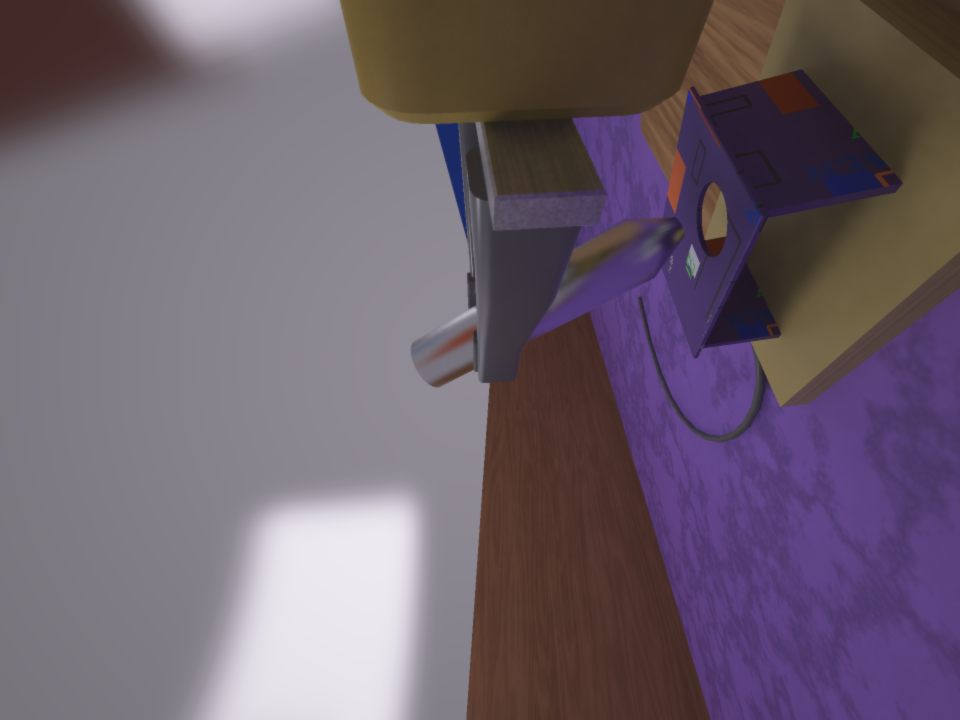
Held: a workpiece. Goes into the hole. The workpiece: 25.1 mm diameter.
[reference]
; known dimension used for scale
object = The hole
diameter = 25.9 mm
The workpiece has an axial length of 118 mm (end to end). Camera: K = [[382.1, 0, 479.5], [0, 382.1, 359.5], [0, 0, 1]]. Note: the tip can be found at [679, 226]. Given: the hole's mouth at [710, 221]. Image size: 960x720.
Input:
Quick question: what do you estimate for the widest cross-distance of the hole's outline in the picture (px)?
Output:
76 px
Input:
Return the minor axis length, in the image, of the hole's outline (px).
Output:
31 px
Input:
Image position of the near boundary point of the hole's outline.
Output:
[727, 217]
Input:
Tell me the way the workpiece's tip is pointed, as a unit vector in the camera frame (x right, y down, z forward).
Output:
[0.82, -0.42, -0.37]
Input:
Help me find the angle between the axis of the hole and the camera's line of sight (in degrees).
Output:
69°
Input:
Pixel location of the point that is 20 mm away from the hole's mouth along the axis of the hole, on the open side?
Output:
[651, 233]
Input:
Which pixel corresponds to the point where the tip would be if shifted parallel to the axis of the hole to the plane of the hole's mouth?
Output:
[710, 220]
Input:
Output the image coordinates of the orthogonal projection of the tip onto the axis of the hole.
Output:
[680, 227]
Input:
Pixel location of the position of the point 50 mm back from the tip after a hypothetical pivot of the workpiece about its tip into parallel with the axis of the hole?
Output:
[541, 254]
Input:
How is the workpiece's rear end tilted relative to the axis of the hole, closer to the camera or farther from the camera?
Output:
farther
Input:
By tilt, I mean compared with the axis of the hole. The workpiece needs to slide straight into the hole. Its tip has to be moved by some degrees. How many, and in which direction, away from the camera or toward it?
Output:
7 degrees, away from the camera.
